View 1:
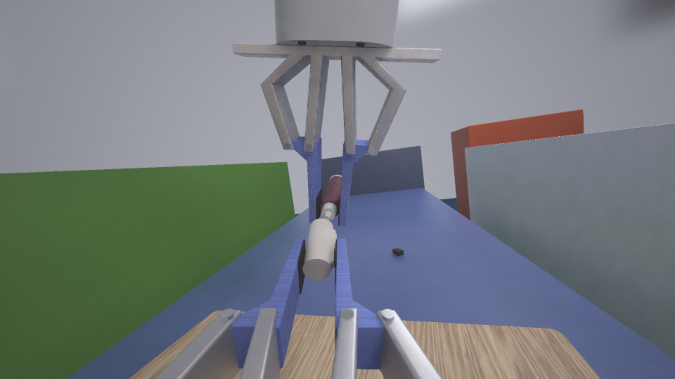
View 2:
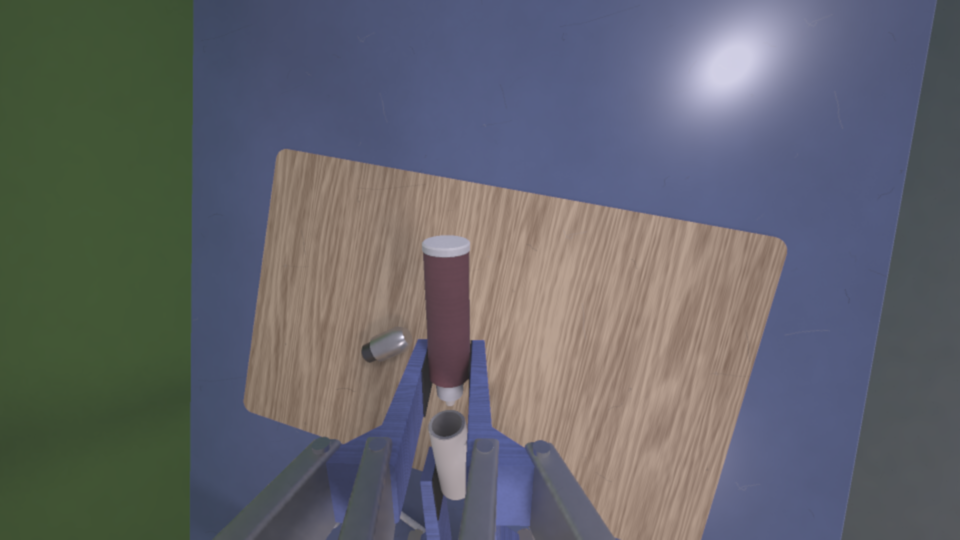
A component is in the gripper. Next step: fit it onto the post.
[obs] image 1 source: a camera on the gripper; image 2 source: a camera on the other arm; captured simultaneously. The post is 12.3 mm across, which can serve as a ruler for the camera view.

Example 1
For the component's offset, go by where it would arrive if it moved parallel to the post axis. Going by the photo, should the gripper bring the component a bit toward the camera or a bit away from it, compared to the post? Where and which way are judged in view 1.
A bit toward the camera, 1 mm.

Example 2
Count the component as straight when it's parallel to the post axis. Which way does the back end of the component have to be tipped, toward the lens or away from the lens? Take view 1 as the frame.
Toward the lens

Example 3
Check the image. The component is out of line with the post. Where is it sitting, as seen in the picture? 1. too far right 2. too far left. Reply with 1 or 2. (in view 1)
2

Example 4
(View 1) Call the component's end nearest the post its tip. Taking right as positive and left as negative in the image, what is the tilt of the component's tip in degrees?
-6°

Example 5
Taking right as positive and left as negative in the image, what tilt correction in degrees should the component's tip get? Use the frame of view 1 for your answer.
6°

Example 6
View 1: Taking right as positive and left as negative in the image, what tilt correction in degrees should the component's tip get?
6°
